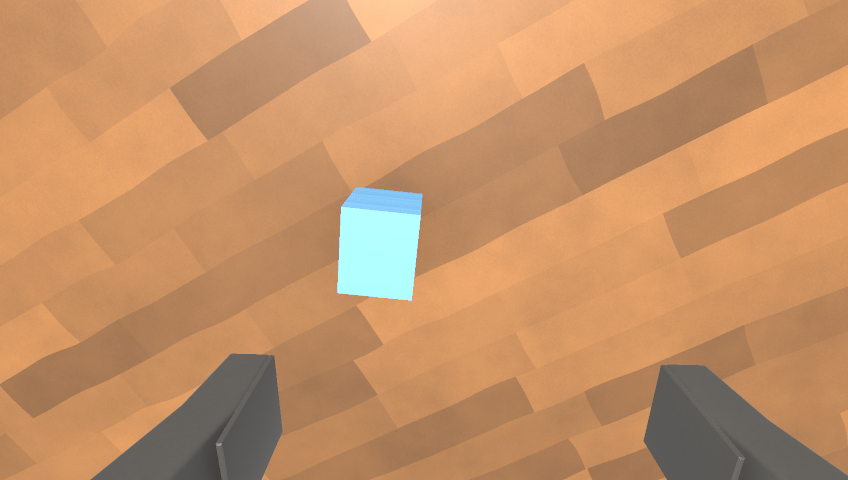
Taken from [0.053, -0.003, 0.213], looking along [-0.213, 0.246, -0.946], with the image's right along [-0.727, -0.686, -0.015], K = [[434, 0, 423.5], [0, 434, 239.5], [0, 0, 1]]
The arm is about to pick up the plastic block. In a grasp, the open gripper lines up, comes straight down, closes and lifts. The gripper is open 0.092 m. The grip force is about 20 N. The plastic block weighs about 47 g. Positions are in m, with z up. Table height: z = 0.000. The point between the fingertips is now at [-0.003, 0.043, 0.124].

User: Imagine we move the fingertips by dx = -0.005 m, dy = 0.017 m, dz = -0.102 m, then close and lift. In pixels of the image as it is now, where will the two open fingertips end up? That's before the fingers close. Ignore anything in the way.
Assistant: [335, 281] and [526, 285]

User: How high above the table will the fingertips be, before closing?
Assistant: 0.022 m

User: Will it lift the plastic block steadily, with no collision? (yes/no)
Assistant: yes
